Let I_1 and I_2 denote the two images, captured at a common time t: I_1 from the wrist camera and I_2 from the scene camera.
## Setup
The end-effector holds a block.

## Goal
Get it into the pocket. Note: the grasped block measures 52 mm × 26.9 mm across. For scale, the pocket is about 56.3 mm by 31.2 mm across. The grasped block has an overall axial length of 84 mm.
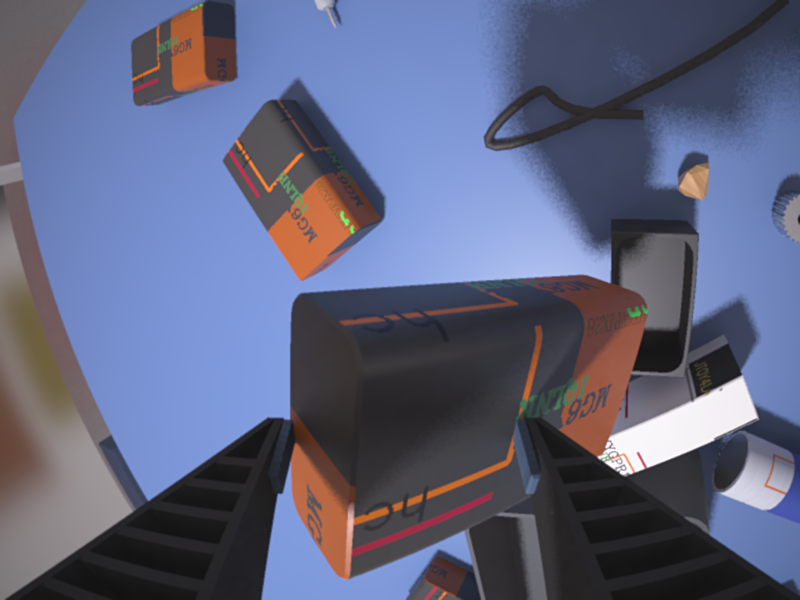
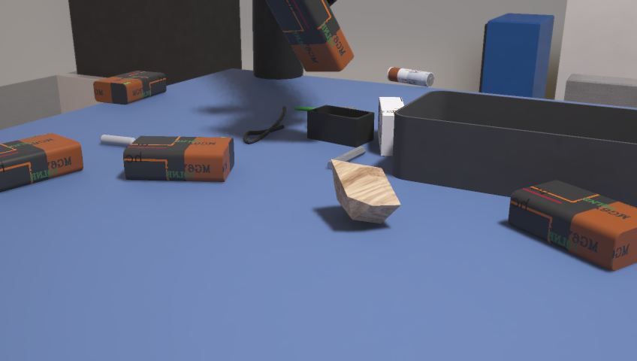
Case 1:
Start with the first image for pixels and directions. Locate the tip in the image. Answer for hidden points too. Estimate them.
[590, 368]

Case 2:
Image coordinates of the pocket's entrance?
[652, 308]

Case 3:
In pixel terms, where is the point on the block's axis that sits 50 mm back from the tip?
[463, 410]

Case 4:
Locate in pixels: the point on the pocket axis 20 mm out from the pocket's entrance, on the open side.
[655, 328]

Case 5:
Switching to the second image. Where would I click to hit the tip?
[329, 63]

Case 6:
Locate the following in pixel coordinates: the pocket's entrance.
[340, 111]

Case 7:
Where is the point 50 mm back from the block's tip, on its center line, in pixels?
[306, 20]

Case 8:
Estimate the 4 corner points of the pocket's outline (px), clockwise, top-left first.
[309, 110], [326, 105], [372, 112], [356, 118]

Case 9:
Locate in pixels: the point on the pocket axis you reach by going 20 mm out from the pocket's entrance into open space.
[341, 92]

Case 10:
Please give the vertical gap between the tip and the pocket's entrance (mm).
51.8 mm

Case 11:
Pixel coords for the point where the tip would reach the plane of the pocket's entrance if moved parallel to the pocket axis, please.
[329, 115]

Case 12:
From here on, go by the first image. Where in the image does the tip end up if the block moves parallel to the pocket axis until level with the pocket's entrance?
[598, 306]

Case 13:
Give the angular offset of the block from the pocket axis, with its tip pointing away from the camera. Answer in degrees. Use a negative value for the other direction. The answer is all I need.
16

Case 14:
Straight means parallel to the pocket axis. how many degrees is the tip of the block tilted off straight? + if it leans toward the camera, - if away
-16°

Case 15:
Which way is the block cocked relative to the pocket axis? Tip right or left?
right

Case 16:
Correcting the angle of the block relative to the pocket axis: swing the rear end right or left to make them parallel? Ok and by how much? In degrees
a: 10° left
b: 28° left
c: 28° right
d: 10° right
c

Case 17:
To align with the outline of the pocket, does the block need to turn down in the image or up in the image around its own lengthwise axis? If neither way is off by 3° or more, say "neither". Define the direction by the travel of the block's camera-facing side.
up

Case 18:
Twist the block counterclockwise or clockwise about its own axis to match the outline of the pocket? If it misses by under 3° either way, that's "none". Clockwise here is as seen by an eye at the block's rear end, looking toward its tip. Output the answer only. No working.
counterclockwise

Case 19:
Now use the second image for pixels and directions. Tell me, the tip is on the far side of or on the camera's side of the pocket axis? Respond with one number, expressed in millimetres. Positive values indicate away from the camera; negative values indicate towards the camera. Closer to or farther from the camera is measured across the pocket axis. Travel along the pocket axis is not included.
-18.5

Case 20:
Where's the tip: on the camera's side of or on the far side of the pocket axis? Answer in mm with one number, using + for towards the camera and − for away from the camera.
18.5
